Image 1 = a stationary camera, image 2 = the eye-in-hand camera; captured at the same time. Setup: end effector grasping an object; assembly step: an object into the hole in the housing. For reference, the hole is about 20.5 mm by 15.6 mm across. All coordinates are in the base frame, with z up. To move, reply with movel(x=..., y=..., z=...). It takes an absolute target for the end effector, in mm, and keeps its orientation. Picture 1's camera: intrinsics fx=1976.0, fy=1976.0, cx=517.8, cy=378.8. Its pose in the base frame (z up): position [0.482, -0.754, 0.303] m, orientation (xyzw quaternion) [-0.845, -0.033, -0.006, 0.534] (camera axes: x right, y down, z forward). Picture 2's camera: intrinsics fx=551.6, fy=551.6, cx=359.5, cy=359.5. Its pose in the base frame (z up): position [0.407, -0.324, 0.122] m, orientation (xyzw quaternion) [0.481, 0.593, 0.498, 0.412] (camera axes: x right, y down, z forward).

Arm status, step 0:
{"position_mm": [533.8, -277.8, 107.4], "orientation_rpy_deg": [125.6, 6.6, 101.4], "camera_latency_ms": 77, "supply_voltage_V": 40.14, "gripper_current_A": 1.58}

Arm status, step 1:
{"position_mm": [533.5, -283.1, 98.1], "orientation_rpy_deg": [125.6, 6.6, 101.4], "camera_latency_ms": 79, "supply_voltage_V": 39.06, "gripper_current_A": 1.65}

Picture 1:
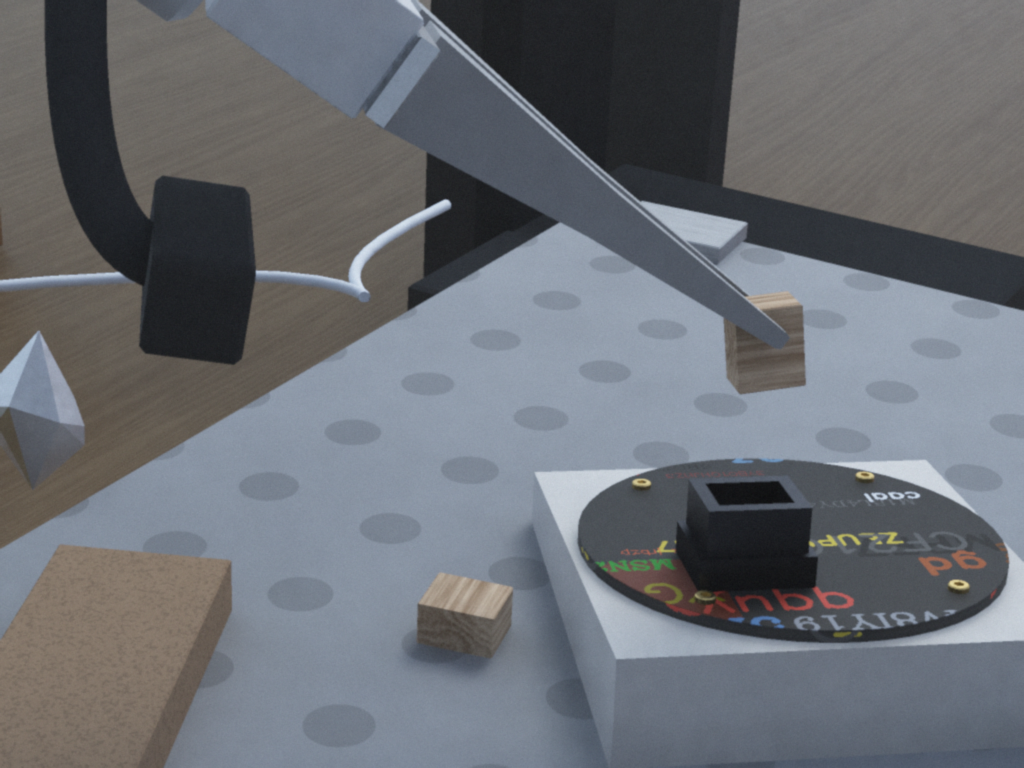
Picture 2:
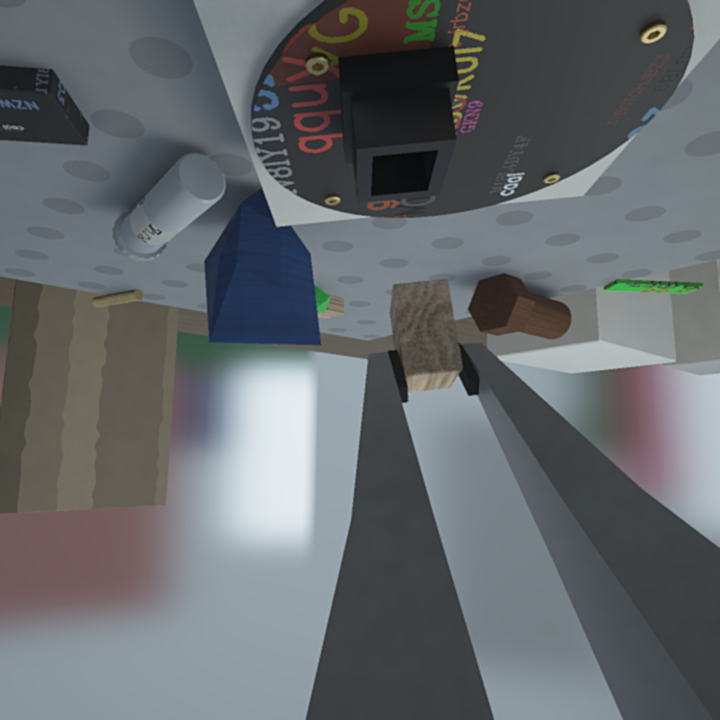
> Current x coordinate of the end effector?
533.5 mm
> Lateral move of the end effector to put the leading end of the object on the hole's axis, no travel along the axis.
movel(x=531.2, y=-283.6, z=98.1)
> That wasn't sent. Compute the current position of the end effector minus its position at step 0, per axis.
[-0.3, -5.3, -9.3]
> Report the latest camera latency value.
79 ms
